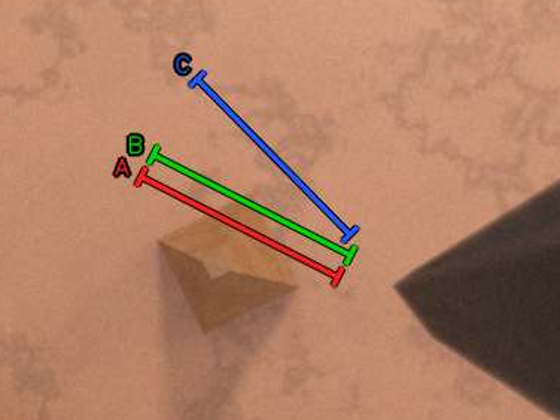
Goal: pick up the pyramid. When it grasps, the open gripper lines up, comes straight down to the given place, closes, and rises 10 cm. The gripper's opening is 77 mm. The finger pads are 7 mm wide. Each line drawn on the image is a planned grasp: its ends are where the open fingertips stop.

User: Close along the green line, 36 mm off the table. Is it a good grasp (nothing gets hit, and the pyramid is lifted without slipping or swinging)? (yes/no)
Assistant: no
